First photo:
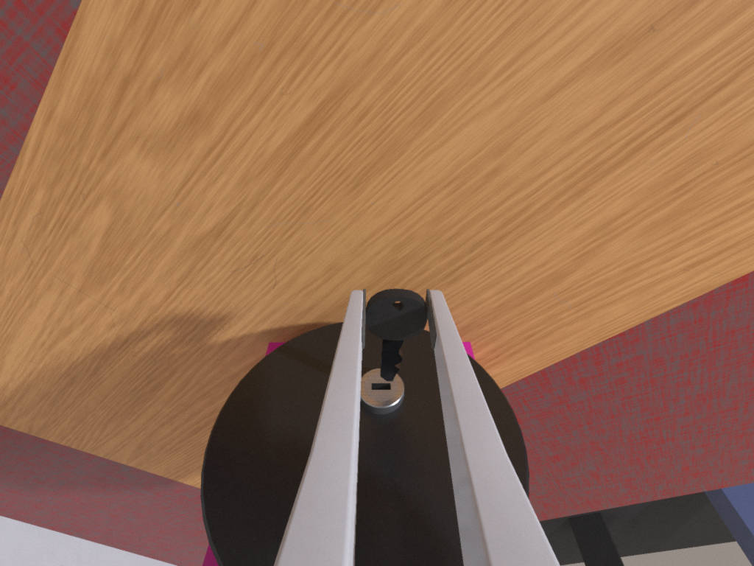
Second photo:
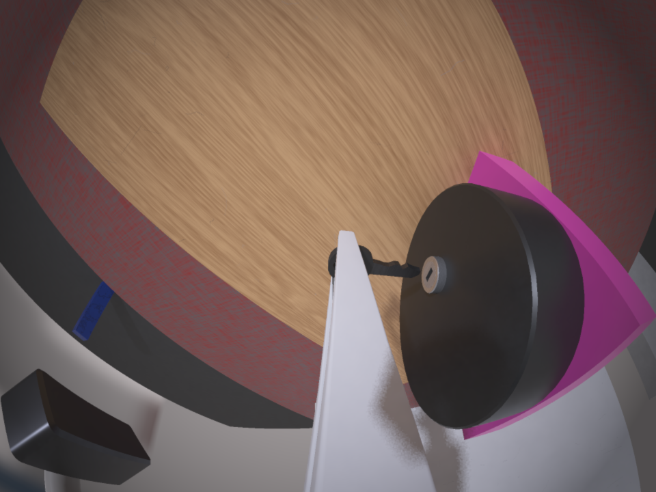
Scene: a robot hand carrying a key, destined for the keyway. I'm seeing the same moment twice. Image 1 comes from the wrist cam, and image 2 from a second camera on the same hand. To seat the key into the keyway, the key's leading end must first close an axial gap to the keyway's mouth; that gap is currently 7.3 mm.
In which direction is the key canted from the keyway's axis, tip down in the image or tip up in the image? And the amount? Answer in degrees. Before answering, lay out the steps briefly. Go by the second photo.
Tip at (419, 271)
30 mm back along its center line: (359, 265)
If it were straight, that would be at (358, 266)
The difference has a component of 1.9 px up in the image
At about 2.21 px/mm, that's 1.9 / 2.21 = 0.9 mm
Its tail end leans asin(0.9 / 30) = 2° that way, so its tip points down in the image
Answer: down, 2 degrees
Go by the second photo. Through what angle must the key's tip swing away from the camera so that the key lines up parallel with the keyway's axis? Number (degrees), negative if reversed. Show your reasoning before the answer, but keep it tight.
If it were straight, the key would be seen about 65° from end-on
It's seen about 64° from end-on
Its tail end leans 65 - 64 = 1° toward the camera, so its tip points away from the camera
Answer: -1
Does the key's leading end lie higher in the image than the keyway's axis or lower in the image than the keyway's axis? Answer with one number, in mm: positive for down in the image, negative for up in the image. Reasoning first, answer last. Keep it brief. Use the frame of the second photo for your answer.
Tip at (419, 271), keyway at (429, 274)
Gap along the axis ≈ 7.3 mm
Pushed straight in, it lands at (432, 272)
Its miss has a component of 2.8 px up in the image
Scale that way ≈ 2.02 px/mm
Offset = 2.8 / 2.02 = 1.4 mm
Answer: -1.4
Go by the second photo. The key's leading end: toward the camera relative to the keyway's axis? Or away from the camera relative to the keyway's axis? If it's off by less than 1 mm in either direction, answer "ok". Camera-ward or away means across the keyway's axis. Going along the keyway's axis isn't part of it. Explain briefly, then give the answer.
The second photo: tip at (419, 271), keyway at (429, 274)
The first photo: tip at (389, 378), keyway at (381, 386)
Let g be the gap along the axis, d the offset away from the second photo's camera, and s the offset downward in the second photo
s ≈ -1.4 mm
In the second photo it looks 5.0 mm out along the axis: 0.89 g + 0.45 d = 5.0
In the first photo it looks 3.3 mm across the axis (right is positive): -0.71 d - 0.71 s = 3.3
Solving: g = 7.3 mm, d = -3.2 mm
Answer: toward
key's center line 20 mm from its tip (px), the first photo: (393, 344)
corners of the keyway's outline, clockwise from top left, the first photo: (371, 383), (390, 383), (390, 389), (371, 389)
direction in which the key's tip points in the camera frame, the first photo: [-0.04, 0.77, 0.64]
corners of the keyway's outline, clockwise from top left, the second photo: (431, 266), (432, 271), (427, 282), (425, 277)
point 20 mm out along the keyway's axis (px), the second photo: (392, 272)
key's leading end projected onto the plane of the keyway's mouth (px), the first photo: (389, 389)
